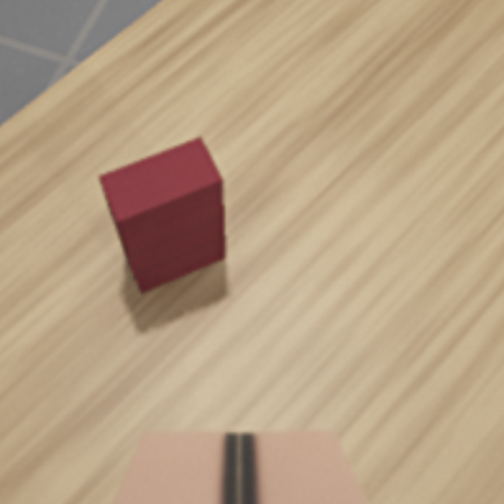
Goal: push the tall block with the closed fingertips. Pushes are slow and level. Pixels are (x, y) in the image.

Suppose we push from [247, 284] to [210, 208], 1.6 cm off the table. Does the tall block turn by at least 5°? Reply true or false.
true
